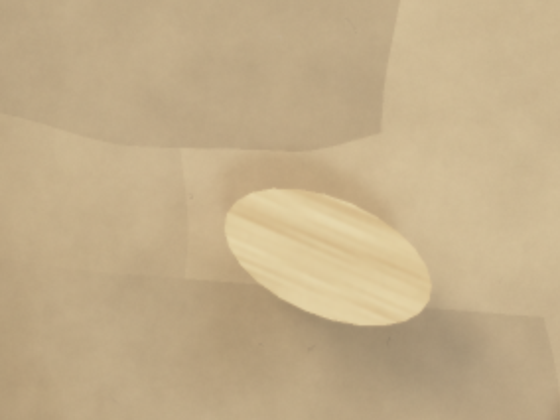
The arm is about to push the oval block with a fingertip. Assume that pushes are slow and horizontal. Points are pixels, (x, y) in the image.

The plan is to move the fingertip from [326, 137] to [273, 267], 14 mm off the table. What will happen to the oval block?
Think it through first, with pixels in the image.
In the image, it goes mostly down.
The center of mass is at [325, 256].
The push's line passes left of the center of mass.
Pushing down, left of the center of mass, turns it counterclockwise.
Answer: It slides, and turns counterclockwise by about 55° (seen from above).
